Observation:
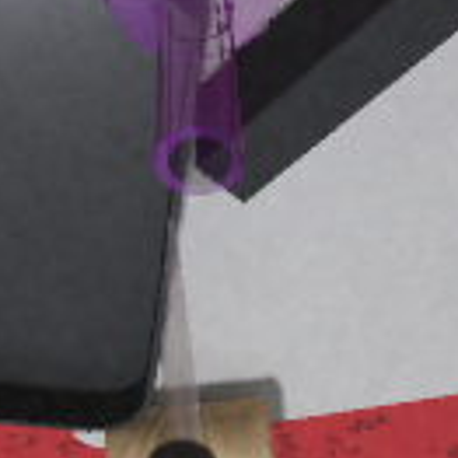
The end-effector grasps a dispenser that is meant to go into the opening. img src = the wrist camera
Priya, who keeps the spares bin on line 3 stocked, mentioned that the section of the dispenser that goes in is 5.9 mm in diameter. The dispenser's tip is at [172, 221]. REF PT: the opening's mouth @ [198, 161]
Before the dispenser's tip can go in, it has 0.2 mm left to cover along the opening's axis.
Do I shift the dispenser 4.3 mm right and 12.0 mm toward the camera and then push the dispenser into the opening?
Yes. It's already straight, so go ahead.
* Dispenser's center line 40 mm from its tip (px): [179, 413]
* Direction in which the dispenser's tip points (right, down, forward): [0.06, -0.58, 0.81]
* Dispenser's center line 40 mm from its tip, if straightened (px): [171, 415]
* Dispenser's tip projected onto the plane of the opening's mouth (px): [172, 221]
